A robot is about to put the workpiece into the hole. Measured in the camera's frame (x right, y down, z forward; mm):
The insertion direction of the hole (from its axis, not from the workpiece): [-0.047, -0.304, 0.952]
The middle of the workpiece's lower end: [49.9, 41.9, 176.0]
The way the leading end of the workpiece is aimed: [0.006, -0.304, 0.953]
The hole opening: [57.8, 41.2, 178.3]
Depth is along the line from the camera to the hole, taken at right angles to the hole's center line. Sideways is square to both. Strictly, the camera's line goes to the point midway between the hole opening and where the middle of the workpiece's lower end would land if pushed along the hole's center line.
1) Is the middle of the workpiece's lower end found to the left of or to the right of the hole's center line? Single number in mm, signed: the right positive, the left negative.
-6.7
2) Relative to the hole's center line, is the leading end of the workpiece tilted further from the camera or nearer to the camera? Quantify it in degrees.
further, 2°
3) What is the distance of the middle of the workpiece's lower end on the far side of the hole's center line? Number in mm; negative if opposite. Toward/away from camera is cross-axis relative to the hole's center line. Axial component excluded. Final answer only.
-4.4
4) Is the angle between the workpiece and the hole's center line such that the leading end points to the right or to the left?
right
